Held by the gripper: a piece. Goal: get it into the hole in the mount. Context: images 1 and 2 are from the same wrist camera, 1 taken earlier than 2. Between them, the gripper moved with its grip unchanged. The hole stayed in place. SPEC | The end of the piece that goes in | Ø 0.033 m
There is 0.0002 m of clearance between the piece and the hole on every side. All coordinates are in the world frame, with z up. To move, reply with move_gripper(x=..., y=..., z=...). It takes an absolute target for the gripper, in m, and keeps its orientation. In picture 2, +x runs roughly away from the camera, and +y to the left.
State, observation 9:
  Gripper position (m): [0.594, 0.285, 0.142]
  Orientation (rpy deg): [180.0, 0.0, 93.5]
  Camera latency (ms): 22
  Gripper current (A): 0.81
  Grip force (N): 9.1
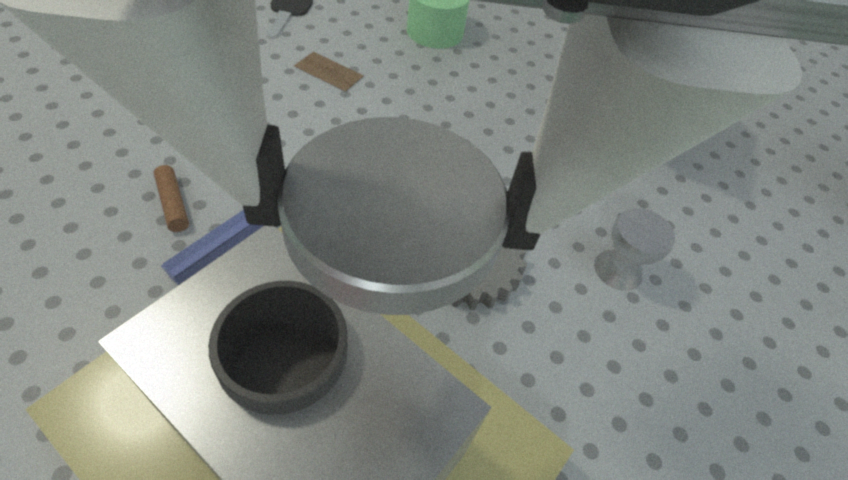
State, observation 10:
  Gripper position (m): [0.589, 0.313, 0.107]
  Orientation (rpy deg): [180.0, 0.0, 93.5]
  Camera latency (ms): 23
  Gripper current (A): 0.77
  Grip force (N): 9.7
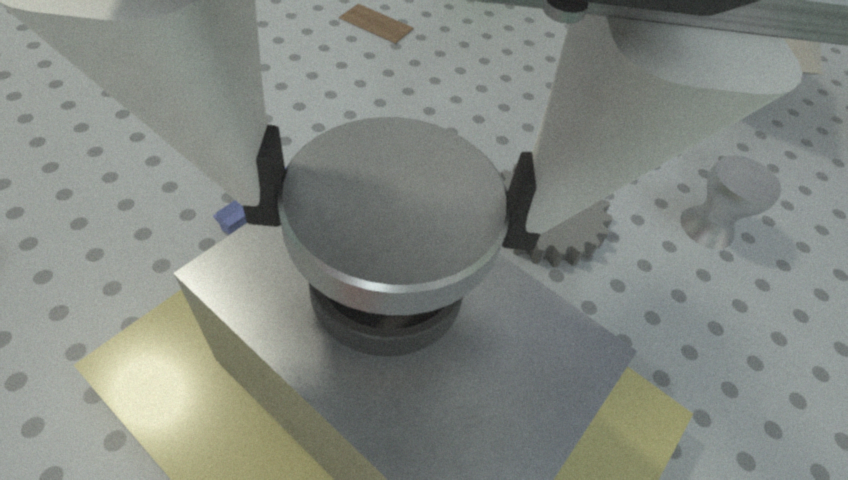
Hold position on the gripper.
move_gripper(x=0.589, y=0.313, z=0.107)
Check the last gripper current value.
0.77 A
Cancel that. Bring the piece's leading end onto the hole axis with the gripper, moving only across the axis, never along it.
move_gripper(x=0.589, y=0.313, z=0.107)
